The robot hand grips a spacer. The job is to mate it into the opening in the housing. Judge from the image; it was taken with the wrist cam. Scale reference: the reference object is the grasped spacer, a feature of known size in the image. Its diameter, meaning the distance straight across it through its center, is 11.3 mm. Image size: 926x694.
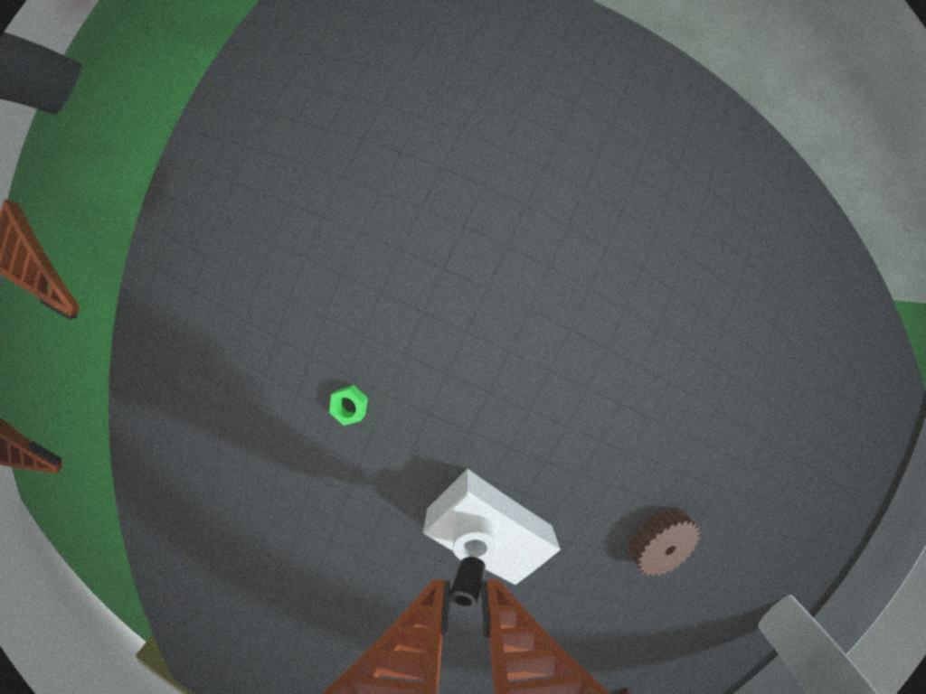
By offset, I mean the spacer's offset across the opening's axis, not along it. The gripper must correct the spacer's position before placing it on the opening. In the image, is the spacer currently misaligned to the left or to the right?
To the left
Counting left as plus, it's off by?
1.0 mm
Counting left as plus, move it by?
-1.0 mm
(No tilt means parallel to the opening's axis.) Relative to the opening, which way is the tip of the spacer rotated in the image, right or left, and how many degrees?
Right, 12 degrees
